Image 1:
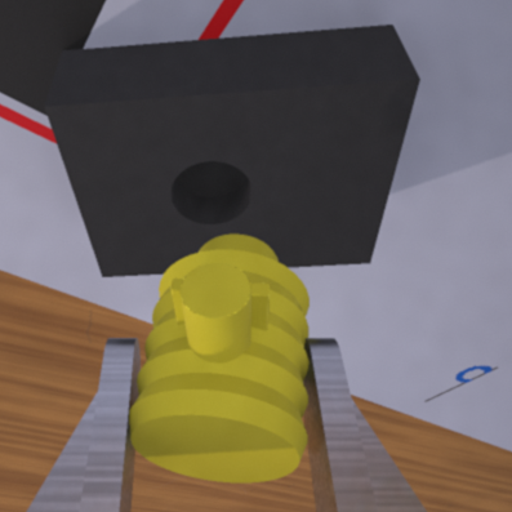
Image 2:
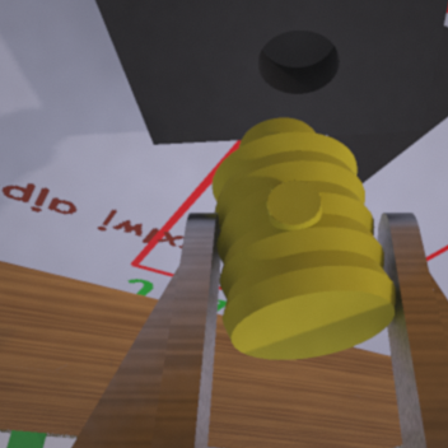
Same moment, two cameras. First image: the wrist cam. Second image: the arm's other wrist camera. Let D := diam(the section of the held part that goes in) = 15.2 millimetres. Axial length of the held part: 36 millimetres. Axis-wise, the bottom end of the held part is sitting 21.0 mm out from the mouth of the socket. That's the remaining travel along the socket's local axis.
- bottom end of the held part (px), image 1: (237, 261)
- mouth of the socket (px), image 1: (211, 194)
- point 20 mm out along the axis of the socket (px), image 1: (213, 265)
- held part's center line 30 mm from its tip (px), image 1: (219, 411)
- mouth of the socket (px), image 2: (298, 64)
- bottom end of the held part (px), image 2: (277, 144)
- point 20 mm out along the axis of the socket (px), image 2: (301, 133)
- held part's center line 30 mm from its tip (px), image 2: (305, 288)
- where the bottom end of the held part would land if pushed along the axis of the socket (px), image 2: (277, 71)
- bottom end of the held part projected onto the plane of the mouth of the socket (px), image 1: (232, 187)
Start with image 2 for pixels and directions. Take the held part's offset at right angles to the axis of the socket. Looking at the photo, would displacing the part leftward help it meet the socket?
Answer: No
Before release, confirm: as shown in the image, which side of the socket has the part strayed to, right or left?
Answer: Left
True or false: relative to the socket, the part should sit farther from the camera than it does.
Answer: False
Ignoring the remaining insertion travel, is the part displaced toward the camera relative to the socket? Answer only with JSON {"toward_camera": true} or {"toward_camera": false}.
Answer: {"toward_camera": false}
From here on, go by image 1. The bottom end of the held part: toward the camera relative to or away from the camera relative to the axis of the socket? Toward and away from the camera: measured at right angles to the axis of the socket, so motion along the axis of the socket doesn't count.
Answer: toward
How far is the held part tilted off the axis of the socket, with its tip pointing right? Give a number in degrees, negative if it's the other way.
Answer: 8
